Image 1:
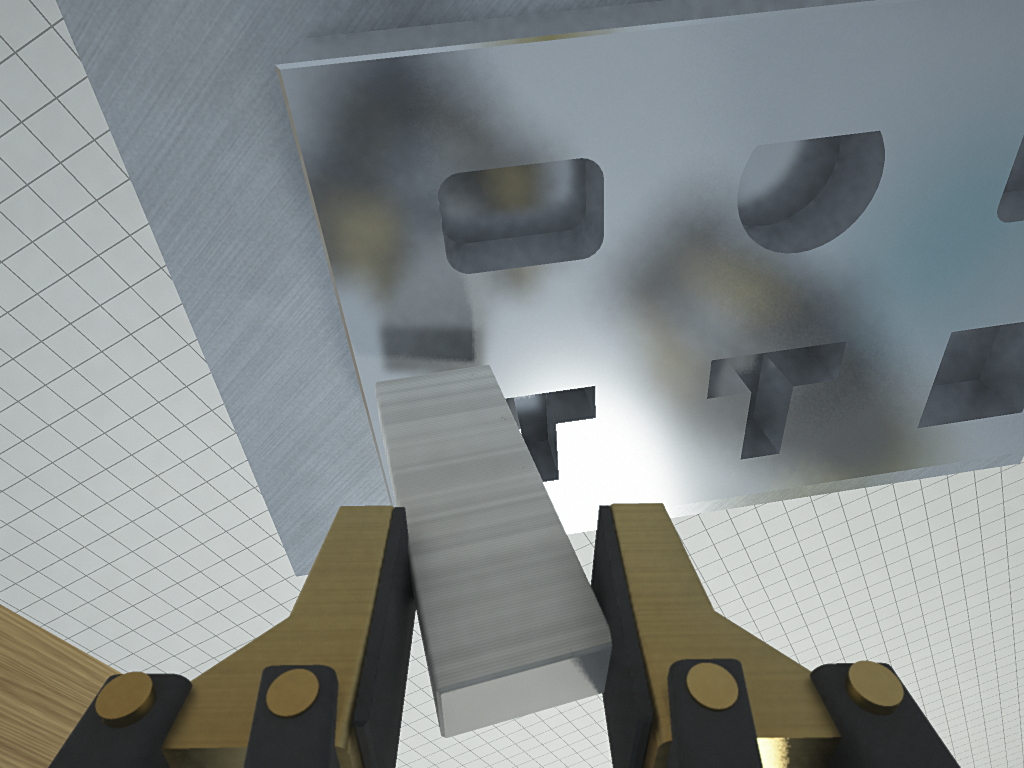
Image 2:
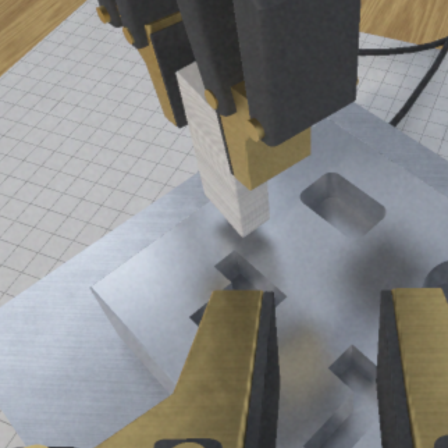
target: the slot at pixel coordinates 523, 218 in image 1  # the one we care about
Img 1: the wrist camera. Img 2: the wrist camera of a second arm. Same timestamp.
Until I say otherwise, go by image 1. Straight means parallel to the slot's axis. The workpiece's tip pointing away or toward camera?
toward
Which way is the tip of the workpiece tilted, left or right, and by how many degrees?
Left, 8 degrees
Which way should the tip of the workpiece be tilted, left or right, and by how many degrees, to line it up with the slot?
Right, 8 degrees
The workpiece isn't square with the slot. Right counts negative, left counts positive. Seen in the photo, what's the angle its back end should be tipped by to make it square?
8°
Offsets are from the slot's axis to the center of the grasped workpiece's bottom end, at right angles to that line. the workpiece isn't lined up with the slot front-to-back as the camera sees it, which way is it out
back, away from the camera
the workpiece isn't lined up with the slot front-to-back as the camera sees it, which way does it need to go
forward, toward the camera
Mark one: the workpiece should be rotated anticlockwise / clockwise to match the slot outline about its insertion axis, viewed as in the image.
anticlockwise
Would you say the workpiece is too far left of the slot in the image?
Yes
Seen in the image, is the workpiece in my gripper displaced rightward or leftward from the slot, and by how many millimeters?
Leftward, 21 mm
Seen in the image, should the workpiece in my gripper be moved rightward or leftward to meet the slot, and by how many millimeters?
Rightward, 21 mm
